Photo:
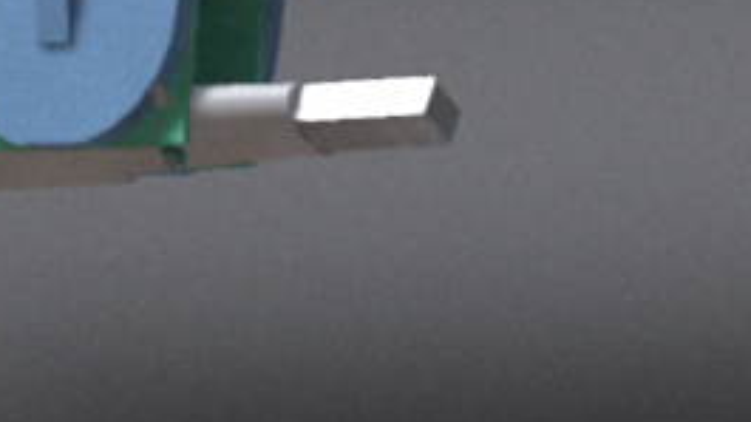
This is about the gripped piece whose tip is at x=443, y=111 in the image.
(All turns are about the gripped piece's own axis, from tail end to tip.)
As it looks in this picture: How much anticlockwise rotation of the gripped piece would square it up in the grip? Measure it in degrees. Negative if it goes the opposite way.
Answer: 25
